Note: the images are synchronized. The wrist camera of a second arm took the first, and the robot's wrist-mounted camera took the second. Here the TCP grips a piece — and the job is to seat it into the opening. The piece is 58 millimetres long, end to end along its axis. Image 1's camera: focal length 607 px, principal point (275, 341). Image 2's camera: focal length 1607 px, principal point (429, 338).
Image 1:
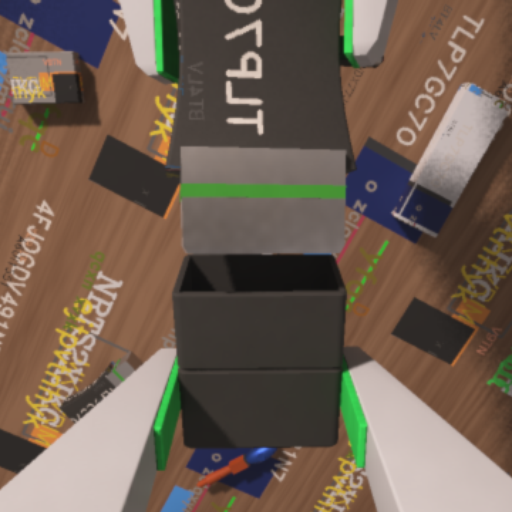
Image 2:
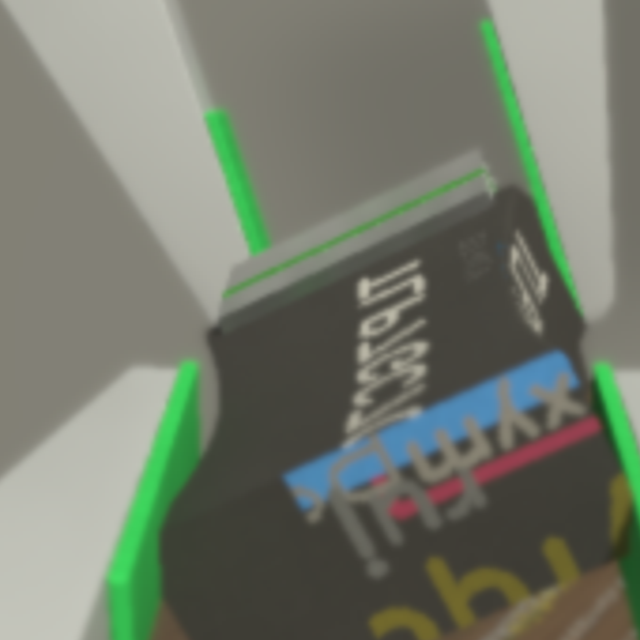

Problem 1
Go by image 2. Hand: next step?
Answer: Swing the piece's tail end 5 deg to the left and 17 deg toward the top of the picture, pivoting on its leading end. Turn it 8 deg clockwise, as seen from its tail end. Move the piece 2 mm to the right and 6 mm toward the bottom of the picture. Then slide it straight in.
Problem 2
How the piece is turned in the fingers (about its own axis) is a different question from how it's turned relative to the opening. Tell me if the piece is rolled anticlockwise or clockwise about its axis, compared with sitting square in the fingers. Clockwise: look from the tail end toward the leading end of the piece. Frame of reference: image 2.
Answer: Anticlockwise
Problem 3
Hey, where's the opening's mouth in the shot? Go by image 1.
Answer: (259, 272)
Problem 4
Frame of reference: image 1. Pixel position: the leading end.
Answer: (258, 252)
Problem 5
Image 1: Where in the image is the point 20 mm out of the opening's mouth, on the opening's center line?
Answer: (258, 170)
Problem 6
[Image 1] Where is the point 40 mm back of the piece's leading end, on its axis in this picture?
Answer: (256, 23)
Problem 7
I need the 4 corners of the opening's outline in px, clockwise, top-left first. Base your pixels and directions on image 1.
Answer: (190, 255), (328, 255), (339, 290), (179, 291)
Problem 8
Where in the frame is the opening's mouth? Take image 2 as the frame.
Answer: (416, 336)
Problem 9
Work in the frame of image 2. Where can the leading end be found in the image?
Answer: (396, 282)
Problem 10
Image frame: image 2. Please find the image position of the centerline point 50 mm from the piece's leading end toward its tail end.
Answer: (394, 496)
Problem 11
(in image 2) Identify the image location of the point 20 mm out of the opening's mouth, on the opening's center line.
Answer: (398, 349)
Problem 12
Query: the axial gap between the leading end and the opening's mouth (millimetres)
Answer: 6 mm
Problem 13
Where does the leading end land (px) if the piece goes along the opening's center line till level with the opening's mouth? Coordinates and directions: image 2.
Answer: (401, 280)
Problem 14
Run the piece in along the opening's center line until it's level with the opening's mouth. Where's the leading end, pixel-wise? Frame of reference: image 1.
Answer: (258, 283)
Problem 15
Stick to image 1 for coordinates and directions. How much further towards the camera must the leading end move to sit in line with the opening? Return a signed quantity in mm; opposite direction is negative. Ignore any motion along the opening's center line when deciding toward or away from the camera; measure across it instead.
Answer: -6
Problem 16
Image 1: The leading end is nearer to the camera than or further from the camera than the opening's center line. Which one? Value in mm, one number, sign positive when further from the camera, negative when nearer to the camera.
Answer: -6
